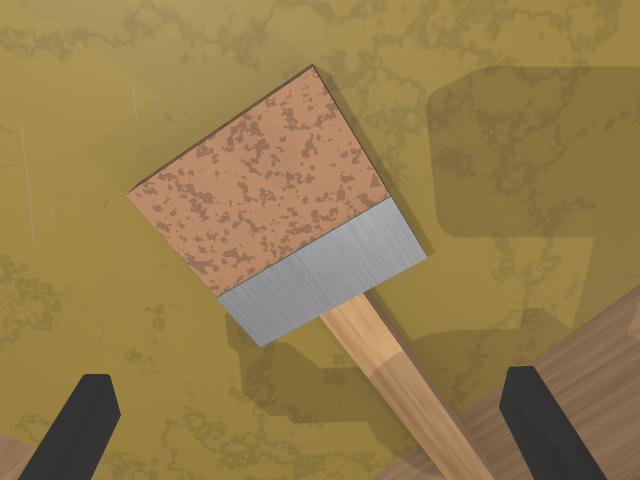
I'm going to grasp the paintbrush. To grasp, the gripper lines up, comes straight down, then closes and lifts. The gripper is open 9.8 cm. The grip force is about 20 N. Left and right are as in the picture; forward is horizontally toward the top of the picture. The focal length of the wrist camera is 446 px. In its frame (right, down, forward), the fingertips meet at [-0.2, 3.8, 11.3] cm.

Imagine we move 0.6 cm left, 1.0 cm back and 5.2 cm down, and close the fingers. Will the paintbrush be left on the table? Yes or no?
No

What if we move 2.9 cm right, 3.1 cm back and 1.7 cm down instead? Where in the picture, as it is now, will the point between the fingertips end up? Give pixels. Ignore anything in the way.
[401, 421]

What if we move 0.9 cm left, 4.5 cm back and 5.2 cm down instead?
[289, 378]

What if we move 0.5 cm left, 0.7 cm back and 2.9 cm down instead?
[294, 339]
